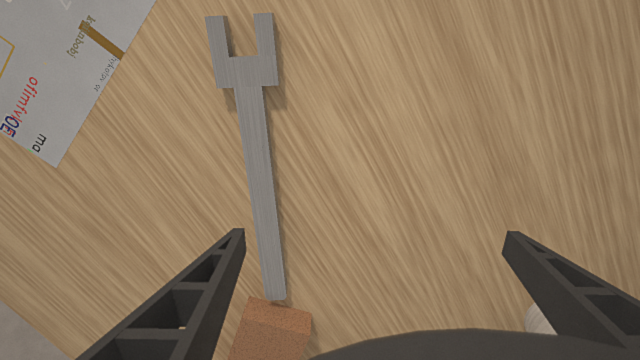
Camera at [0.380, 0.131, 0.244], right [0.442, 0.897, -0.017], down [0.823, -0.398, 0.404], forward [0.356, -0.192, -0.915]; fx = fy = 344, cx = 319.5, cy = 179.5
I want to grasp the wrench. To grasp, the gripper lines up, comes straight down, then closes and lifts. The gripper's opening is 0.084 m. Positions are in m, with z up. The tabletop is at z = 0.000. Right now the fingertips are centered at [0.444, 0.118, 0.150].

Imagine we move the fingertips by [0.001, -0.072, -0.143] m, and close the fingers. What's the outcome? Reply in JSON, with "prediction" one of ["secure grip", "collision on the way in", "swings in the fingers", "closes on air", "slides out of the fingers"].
{"prediction": "secure grip"}

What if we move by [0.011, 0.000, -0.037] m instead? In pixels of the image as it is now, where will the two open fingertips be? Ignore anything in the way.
[276, 210] and [469, 212]

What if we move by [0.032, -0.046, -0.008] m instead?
[194, 329] and [401, 332]

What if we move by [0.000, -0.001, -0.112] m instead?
[283, 139] and [417, 140]

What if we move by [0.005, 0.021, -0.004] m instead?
[309, 222] and [566, 224]
